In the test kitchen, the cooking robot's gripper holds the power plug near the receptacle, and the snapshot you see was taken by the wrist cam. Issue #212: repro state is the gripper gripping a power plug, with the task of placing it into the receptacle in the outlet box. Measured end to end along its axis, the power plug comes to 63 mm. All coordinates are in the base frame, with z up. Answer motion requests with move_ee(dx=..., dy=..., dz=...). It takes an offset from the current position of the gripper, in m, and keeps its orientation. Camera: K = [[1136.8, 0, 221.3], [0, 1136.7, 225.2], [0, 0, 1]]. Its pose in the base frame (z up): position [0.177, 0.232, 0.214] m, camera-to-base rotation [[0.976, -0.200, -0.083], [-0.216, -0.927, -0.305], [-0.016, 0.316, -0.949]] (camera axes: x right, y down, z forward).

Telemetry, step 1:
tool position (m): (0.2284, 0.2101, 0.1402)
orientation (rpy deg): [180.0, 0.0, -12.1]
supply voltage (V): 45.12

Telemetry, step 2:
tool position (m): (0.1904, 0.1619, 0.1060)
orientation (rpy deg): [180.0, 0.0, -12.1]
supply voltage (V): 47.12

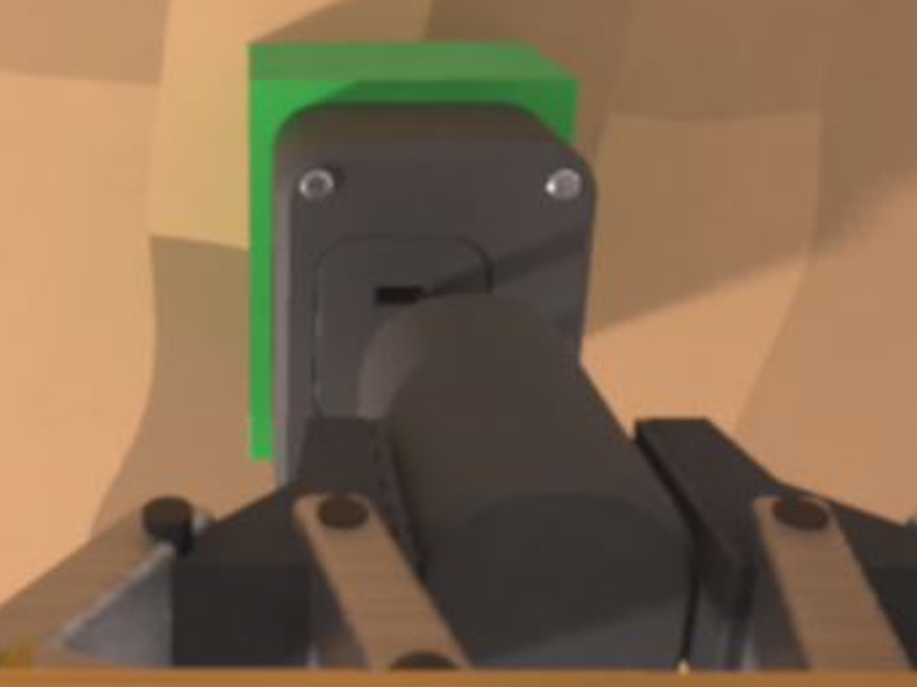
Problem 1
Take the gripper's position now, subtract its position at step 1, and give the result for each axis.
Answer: (-0.0380, -0.0482, -0.0342)

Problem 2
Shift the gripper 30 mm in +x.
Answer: move_ee(dx=0.0300, dy=0.0000, dz=0.0000)
